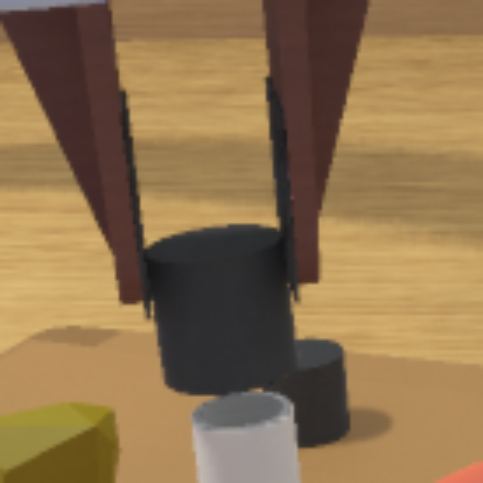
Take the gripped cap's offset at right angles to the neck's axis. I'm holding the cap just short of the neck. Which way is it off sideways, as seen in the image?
Left.
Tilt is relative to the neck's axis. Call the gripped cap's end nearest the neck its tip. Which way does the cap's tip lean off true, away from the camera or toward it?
Toward
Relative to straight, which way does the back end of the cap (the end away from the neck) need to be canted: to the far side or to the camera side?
Camera side
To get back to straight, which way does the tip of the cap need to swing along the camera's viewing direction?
Away from the camera
